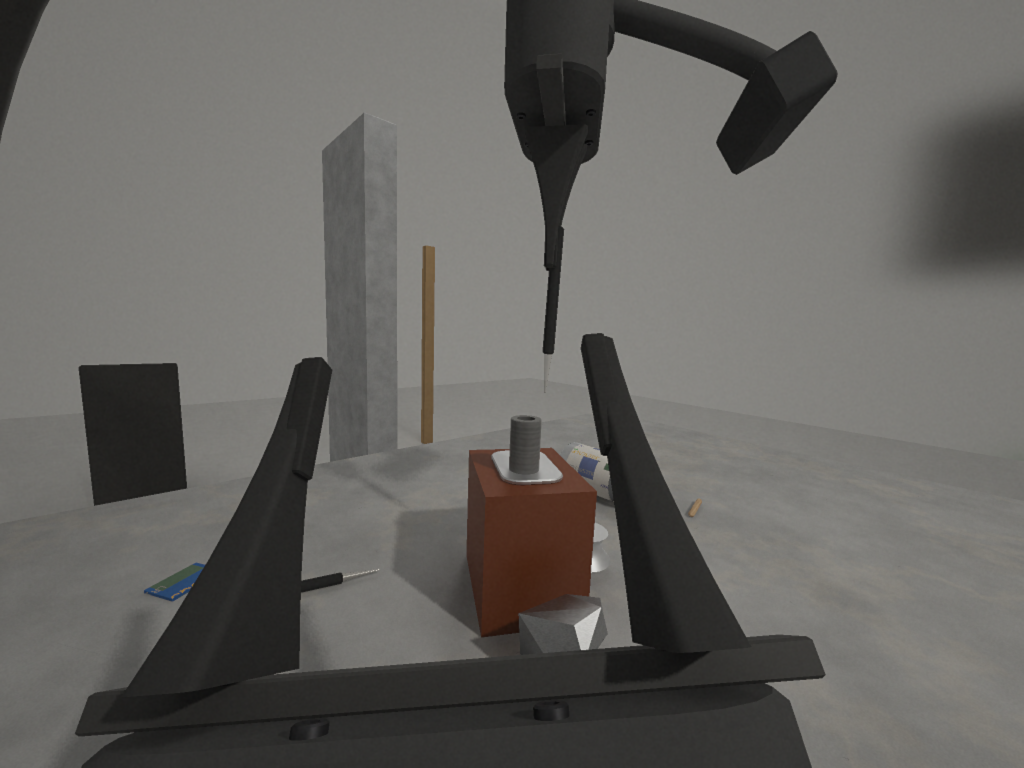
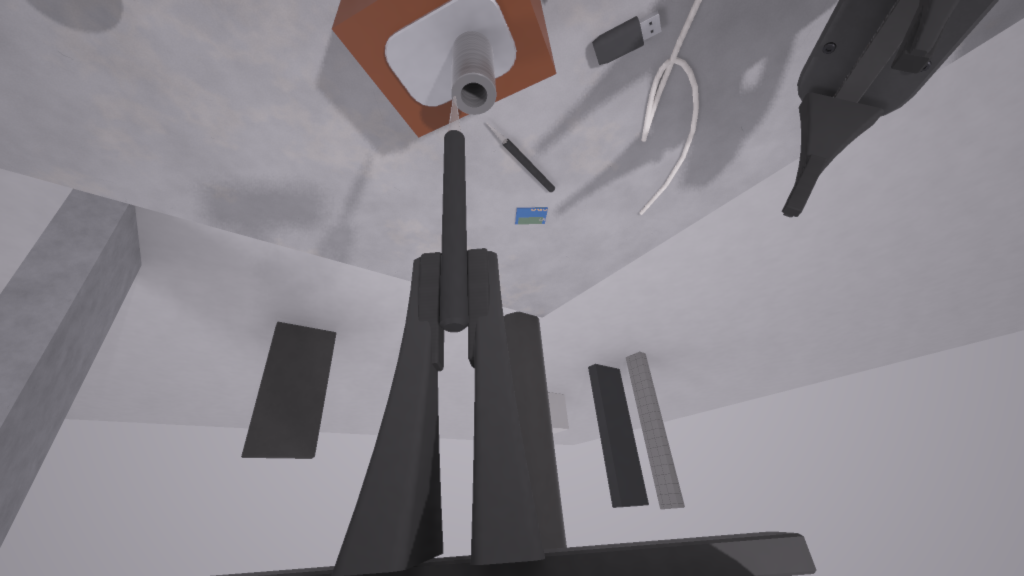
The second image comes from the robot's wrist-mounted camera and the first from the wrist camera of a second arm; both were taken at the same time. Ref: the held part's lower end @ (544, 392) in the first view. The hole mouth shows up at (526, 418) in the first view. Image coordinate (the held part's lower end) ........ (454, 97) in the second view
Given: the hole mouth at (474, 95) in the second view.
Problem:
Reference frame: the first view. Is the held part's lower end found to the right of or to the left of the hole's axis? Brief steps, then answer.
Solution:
Tip at (544, 392), hole at (526, 418)
Gap along the axis ≈ 15.8 mm
Pushed straight in, it lands at (543, 417)
Its miss has a component of 17.3 px to the right
Scale that way ≈ 1.63 px/mm
Offset = 17.3 / 1.63 = 10.6 mm
Answer: right
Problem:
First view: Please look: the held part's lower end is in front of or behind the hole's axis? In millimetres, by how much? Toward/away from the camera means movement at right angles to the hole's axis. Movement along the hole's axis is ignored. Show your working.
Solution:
The first view: tip at (544, 392), hole at (526, 418)
The second view: tip at (454, 97), hole at (474, 95)
Let g be the gap along the axis, d the offset away from the first view's camera, and s the offset to the right in the first view
s ≈ 10.7 mm
In the first view it looks 16.5 mm out along the axis: 0.97 g + 0.22 d = 16.5
In the second view it looks -7.3 mm across the axis (right is positive): -0.98 d - 0.2 s = -7.3
Solving: g = 15.8 mm, d = 5.3 mm
Answer: behind, 5.3 mm
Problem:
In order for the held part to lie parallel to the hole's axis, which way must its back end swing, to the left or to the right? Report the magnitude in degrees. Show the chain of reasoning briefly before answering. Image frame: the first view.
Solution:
Tip at (544, 392)
50 mm back along its center line: (551, 310)
If it were straight, that would be at (549, 309)
The difference has a component of 2.5 px to the right
At about 1.68 px/mm, that's 2.5 / 1.68 = 1.5 mm
Its back end leans asin(1.5 / 50) = 2° that way, so its tip points to the left
Answer: left, 2 degrees
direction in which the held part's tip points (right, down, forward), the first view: [-0.07, 0.99, 0.15]
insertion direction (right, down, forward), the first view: [-0.04, 0.99, 0.14]
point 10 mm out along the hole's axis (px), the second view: (474, 110)
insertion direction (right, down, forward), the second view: [-0.07, -0.86, 0.51]
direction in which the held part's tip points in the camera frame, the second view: [-0.08, -0.84, 0.54]
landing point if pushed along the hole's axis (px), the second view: (454, 73)
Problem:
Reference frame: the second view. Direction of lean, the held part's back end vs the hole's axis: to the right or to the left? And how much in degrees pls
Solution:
0 degrees
